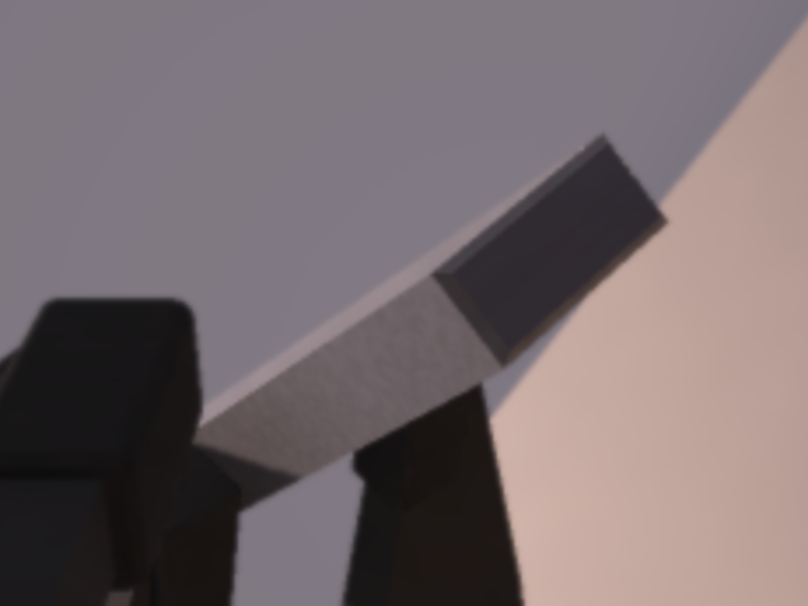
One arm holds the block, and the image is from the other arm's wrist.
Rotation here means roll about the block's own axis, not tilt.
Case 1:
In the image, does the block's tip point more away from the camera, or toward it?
toward

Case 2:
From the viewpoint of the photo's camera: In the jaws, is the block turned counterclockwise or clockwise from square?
counterclockwise

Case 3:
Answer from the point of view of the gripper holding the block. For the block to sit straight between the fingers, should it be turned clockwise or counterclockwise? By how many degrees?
counterclockwise, 9°

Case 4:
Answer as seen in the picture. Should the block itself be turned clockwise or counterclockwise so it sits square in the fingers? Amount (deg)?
clockwise, 9°
